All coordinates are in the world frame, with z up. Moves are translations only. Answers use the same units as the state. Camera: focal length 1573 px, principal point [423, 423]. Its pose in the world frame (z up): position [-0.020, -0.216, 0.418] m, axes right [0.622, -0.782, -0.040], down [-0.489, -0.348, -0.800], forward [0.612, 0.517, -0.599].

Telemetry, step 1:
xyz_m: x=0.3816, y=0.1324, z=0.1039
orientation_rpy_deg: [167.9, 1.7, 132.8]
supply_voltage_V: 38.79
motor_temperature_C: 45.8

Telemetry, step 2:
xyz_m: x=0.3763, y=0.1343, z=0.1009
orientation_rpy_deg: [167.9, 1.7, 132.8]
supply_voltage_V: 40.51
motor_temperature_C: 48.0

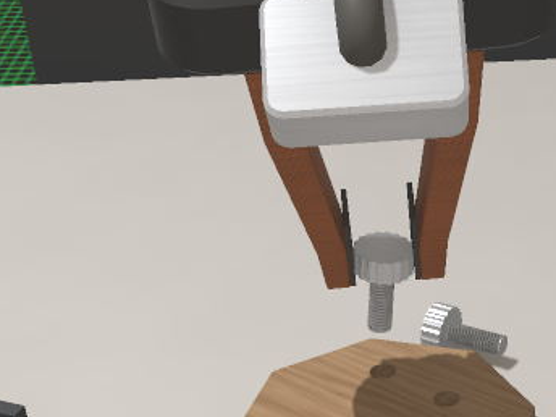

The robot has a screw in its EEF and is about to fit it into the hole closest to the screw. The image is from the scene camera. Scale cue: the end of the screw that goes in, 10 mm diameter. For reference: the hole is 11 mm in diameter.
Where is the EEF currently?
x=0.3763, y=0.1343, z=0.1009

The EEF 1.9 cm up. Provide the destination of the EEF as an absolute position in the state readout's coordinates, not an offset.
x=0.3763, y=0.1343, z=0.1199
